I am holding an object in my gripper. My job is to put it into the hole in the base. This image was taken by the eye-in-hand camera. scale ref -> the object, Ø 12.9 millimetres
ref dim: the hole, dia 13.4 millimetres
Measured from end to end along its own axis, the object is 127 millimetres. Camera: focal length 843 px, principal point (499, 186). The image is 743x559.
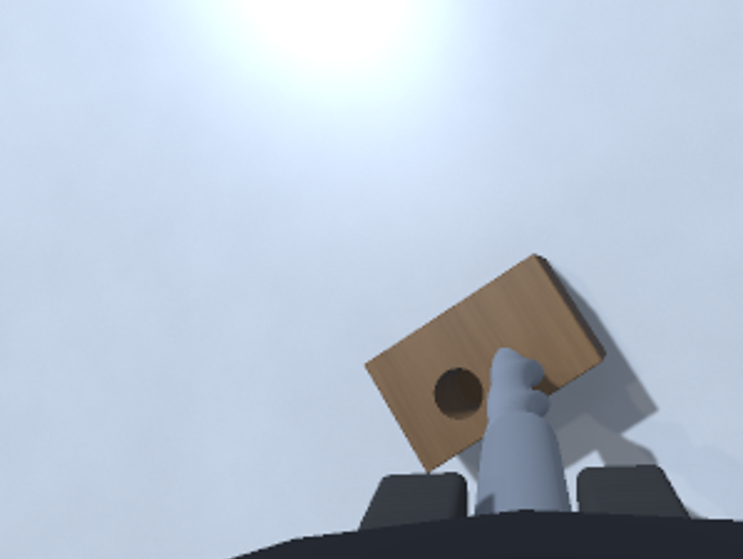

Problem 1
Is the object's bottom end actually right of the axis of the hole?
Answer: yes

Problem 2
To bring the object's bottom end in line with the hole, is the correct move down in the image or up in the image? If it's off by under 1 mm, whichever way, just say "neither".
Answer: down

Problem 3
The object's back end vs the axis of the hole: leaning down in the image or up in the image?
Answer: down

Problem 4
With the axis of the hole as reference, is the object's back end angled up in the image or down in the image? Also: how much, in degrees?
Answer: down, 6°

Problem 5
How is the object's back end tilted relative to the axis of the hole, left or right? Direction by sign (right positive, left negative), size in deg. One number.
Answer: 8

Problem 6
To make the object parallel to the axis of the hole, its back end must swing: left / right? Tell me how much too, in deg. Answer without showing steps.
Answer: left, 8°

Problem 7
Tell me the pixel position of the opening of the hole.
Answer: (458, 393)

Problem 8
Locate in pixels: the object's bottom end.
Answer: (516, 367)

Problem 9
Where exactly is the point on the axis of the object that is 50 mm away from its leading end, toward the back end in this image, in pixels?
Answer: (519, 417)

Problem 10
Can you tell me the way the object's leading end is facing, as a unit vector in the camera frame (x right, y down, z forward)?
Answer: [0.01, 0.02, 1.00]

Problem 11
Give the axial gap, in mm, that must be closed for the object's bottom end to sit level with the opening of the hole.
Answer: Unclear when looking along the axis: about 4 to 28 mm. A side view would settle it.

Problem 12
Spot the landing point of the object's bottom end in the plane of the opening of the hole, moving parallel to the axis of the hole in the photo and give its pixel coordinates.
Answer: (521, 364)

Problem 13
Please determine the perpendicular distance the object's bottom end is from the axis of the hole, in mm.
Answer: 18.6 mm

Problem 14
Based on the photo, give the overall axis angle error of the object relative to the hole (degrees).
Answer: 10°
